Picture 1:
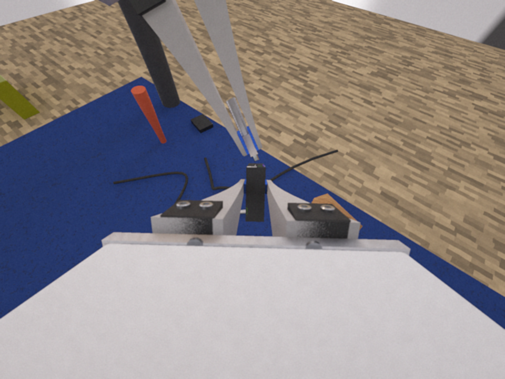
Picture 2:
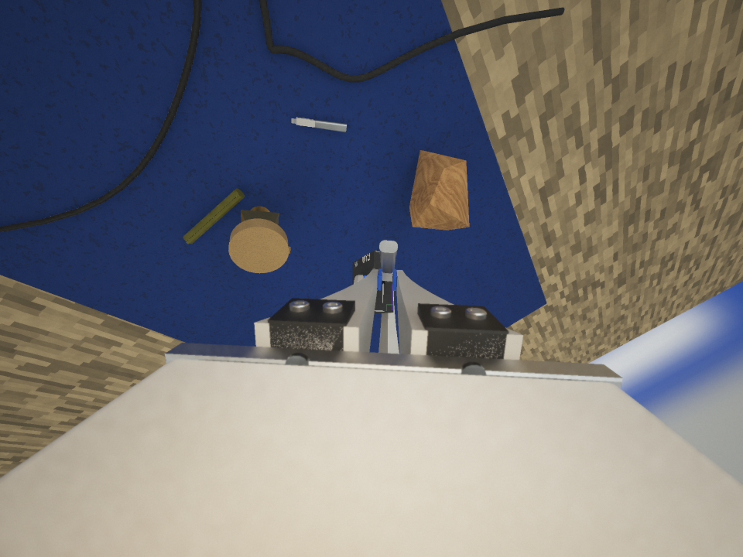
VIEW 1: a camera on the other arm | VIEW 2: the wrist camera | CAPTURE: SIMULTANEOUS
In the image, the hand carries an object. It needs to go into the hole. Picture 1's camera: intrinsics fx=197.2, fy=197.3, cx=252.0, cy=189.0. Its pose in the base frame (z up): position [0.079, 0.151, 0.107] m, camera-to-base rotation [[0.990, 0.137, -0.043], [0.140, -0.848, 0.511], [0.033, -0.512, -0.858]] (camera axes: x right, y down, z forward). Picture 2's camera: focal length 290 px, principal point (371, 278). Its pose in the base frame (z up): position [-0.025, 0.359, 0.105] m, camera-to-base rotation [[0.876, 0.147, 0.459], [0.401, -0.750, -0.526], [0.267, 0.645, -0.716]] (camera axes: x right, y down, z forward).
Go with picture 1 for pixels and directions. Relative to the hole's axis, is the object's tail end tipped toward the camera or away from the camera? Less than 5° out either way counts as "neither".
away
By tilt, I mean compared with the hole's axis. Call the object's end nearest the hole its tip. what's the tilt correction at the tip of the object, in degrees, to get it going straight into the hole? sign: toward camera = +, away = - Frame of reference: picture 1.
-8°
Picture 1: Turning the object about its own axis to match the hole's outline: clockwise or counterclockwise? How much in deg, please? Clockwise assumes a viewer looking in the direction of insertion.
Unclear from this view: probably between 20° clockwise and 19° counterclockwise. I'd look again from closer, or from another side.
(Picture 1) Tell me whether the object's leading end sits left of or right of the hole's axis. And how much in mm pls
right, 0.9 mm
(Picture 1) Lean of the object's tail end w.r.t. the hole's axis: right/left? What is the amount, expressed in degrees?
left, 25°
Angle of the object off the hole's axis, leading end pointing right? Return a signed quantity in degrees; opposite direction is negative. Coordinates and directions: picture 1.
25
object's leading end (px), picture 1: (256, 160)
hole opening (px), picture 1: (255, 164)
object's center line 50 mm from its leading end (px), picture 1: (233, 107)
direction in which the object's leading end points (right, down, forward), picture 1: [0.40, 0.92, 0.04]
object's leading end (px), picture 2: (387, 280)
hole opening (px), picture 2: (383, 281)
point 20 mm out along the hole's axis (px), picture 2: (397, 277)
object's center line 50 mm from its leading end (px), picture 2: (388, 251)
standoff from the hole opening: 3.6 mm
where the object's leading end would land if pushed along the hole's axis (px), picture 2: (384, 280)
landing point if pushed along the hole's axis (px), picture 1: (256, 164)
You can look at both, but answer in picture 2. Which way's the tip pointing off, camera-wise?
Away from the camera.
